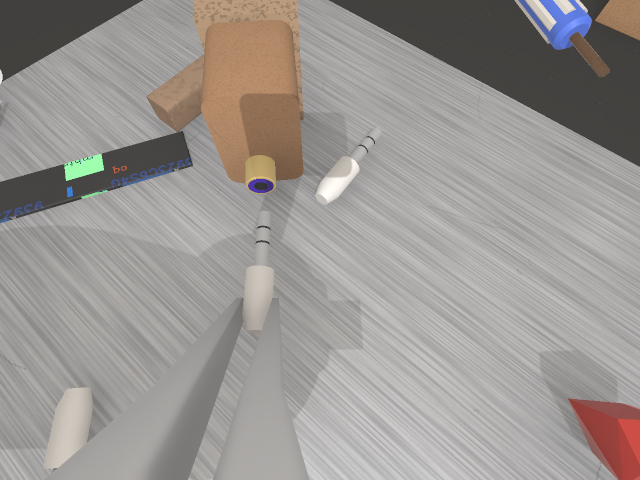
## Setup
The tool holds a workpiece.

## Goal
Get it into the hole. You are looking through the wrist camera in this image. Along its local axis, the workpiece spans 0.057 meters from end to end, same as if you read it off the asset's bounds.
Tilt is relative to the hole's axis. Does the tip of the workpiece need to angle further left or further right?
Further left
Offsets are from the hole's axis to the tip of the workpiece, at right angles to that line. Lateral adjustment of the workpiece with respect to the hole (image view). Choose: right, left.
Left
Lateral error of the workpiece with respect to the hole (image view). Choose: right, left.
Right
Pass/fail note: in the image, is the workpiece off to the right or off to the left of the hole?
Off to the right
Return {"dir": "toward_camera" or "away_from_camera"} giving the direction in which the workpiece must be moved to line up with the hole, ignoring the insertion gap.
{"dir": "toward_camera"}
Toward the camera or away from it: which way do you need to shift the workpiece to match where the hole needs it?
Toward
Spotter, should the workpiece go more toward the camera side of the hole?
Yes
